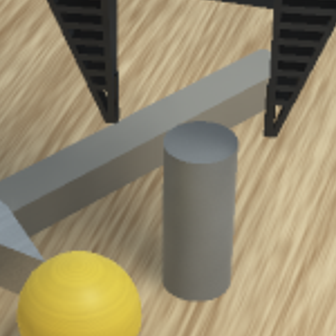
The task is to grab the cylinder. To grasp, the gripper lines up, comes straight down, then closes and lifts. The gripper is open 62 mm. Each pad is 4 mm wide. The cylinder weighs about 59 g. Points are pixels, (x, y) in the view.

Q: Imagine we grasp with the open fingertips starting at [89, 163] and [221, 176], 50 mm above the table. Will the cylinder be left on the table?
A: Yes
